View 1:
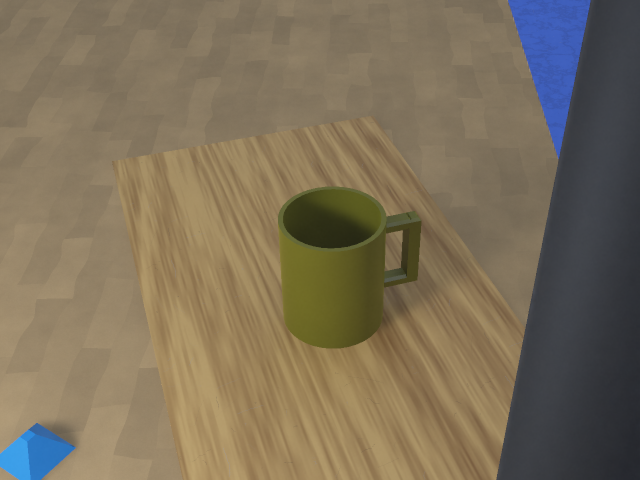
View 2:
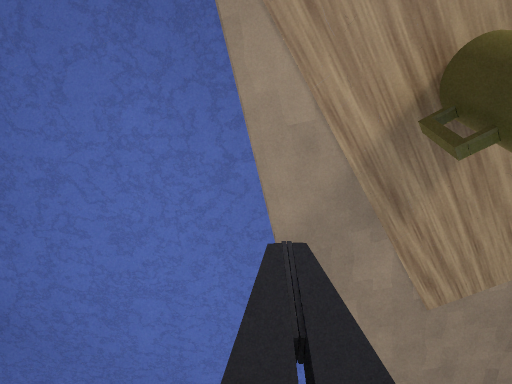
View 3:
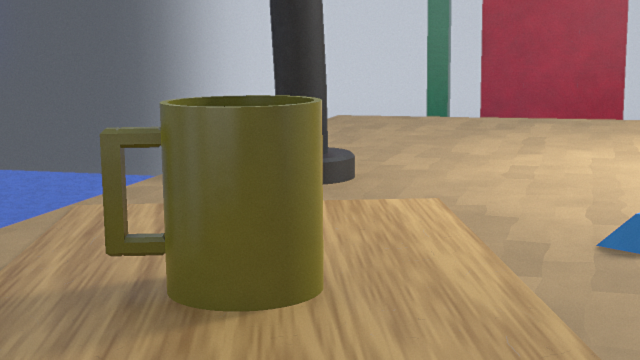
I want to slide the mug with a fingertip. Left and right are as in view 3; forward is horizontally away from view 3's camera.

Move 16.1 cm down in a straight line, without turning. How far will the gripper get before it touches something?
All the way
